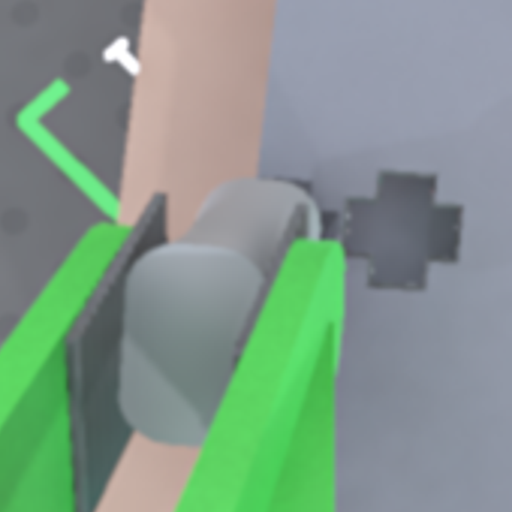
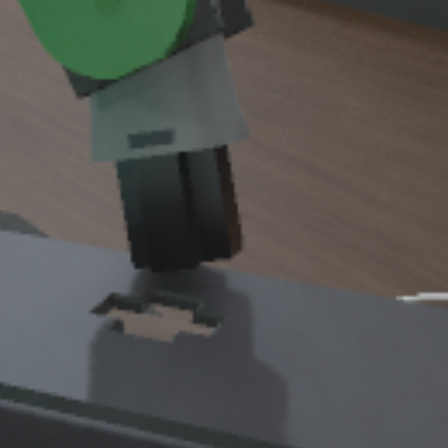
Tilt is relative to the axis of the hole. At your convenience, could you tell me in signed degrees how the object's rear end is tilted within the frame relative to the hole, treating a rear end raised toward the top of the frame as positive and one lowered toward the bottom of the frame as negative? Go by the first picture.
-15°
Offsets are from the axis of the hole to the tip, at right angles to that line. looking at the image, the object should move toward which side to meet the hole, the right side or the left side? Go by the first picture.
the right side
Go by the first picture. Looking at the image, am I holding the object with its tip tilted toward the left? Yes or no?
No
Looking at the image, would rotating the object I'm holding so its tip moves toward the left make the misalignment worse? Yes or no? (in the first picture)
No
